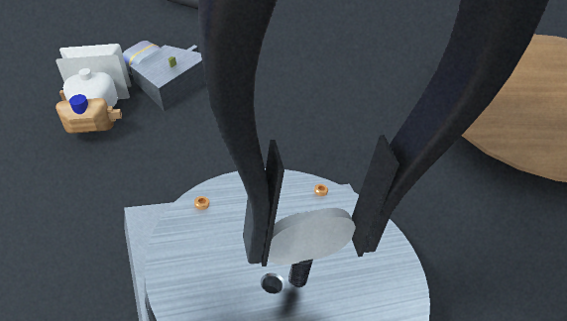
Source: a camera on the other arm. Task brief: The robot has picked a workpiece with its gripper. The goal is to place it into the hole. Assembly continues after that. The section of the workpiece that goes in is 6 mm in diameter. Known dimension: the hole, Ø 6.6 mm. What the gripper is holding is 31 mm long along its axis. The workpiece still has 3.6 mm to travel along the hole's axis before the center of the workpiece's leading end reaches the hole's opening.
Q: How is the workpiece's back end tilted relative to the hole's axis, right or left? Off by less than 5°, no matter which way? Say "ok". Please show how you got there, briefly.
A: Tip at [297, 280]
30 mm back along its center line: [314, 217]
If it were straight, that would be at [320, 214]
The difference has a component of 4.9 px left
At about 3.73 px/mm, that's 4.9 / 3.73 = 1.3 mm
Its back end leans asin(1.3 / 30) = 2° that way, so its tip points right
Answer: ok

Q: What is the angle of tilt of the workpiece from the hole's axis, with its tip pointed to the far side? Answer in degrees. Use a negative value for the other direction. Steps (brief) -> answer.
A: If it were straight, the workpiece would be seen about 38° from end-on
It's seen about 35° from end-on
Its back end leans 38 - 35 = 3° to the near side, so its tip points to the far side
Answer: 3

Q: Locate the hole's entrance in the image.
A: [272, 283]

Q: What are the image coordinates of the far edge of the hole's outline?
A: [275, 275]

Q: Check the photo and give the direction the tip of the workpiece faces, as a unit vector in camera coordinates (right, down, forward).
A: [-0.13, 0.70, 0.70]

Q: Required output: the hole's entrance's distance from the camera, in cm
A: 16.6 cm

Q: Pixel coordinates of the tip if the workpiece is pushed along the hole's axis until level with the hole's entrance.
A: [295, 286]
